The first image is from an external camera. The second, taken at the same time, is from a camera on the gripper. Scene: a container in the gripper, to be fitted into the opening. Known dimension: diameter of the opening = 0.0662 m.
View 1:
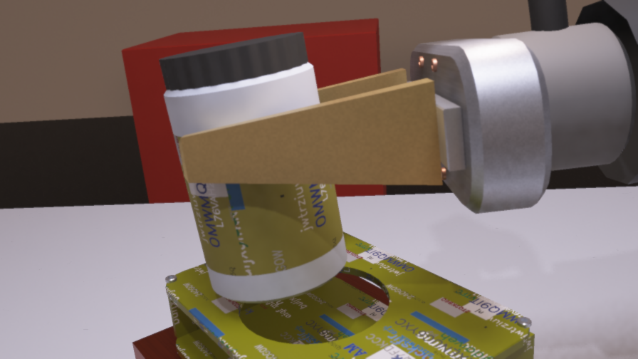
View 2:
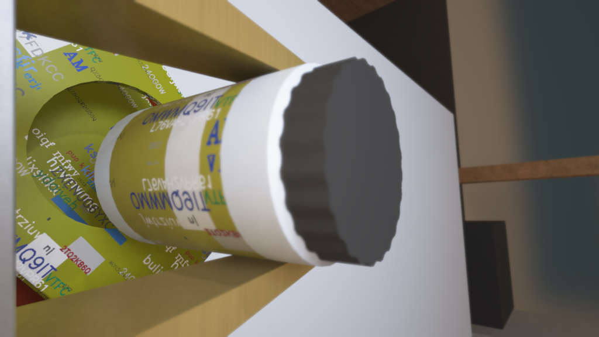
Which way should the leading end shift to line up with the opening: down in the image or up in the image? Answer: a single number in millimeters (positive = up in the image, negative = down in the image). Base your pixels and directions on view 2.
13.9
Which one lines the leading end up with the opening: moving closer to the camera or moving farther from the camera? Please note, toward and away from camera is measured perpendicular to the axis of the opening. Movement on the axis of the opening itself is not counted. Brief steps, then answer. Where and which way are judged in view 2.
View 2: leading end at (164, 175), opening at (121, 154)
View 1: leading end at (280, 270), opening at (313, 299)
Let g be the gap along the axis, d the offset away from view 2's camera, and s the offset downward in view 2
s ≈ 13.9 mm
In view 2 it looks 13.1 mm out along the axis: 0.39 g + 0.92 d - 0.1 s = 13.1
In view 1 it looks 14.2 mm out along the axis: 0.87 g - 0.08 d + 0.49 s = 14.2
Solving: g = 9.6 mm, d = 11.7 mm
So: closer
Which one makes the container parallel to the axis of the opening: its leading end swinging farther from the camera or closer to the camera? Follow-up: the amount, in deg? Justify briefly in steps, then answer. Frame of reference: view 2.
If it were straight, the container would be seen about 28° from end-on
It's seen about 33° from end-on
Its rear end leans 33 - 28 = 5° farther from the camera, so its leading end points closer to the camera
So: farther, 5°
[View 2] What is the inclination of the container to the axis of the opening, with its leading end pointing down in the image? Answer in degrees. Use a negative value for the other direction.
-4
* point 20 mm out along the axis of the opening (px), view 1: (310, 258)
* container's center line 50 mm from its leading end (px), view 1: (257, 165)
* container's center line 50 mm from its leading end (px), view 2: (243, 170)
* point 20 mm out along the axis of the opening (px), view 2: (141, 147)
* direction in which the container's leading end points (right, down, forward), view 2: [-0.83, 0.05, 0.55]
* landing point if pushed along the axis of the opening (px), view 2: (154, 177)
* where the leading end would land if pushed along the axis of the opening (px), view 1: (282, 289)
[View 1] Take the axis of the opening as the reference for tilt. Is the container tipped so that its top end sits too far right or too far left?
left
